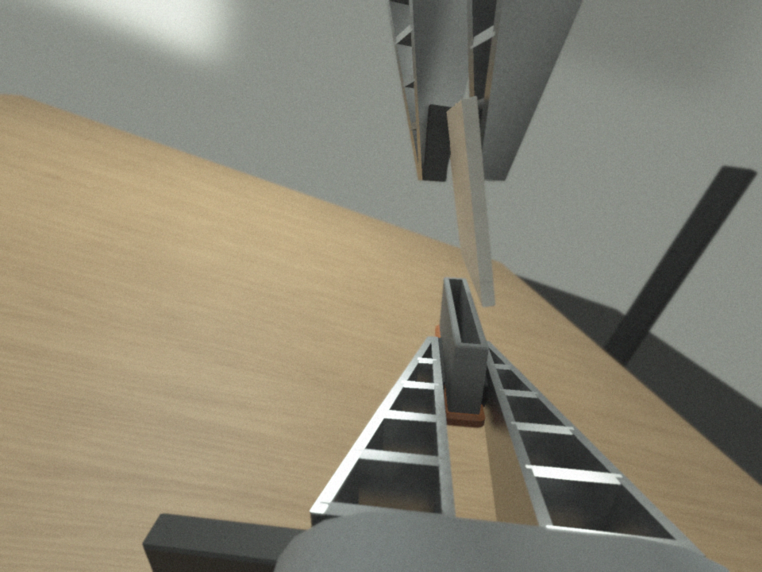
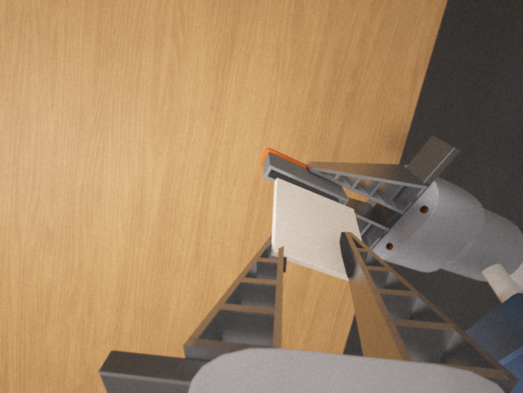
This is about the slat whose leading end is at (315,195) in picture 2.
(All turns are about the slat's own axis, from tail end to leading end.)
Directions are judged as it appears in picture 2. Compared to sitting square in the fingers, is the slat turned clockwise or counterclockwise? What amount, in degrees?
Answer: 25 deg clockwise
